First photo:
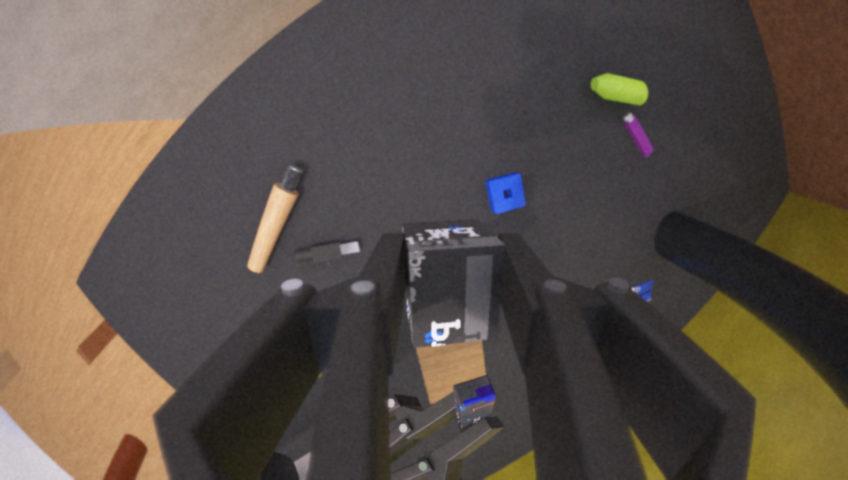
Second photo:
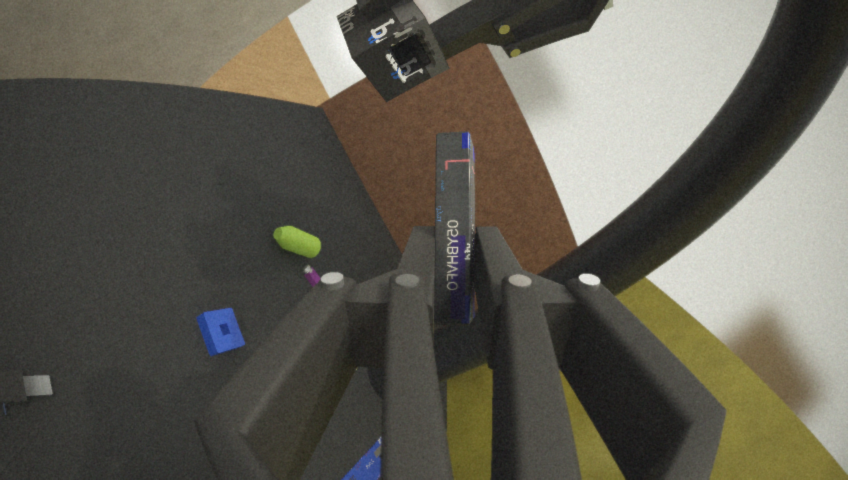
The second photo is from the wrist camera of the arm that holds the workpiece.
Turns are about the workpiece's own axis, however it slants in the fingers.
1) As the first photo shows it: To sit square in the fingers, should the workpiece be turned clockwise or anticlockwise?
Anticlockwise
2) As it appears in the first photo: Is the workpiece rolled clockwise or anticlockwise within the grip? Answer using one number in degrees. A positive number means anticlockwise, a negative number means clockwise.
-11
